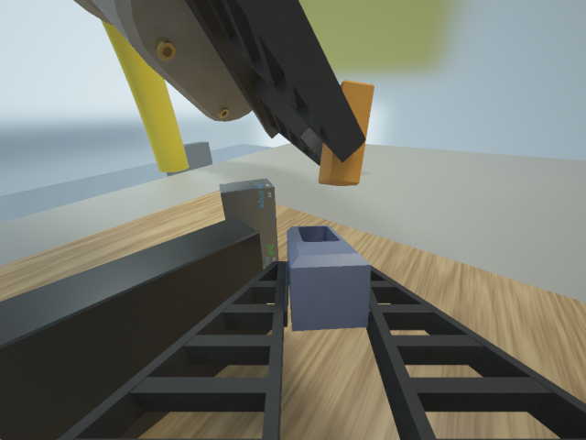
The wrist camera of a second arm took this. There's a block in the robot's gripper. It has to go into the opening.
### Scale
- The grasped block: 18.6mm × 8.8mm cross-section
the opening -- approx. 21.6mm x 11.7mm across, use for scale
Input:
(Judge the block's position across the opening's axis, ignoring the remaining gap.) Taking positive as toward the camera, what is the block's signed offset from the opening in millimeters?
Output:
+2.2 mm
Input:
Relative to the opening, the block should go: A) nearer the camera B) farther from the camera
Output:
B
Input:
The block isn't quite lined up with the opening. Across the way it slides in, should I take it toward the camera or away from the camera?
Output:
away
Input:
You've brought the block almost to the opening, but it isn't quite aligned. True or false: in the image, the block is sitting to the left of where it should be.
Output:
False
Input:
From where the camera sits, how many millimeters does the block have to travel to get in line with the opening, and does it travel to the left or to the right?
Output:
6.2 mm, to the left
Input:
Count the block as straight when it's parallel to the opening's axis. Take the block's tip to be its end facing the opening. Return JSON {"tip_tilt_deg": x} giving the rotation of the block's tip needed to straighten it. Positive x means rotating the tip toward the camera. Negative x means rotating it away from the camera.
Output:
{"tip_tilt_deg": -4}
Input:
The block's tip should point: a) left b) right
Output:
b
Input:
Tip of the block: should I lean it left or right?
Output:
Right.
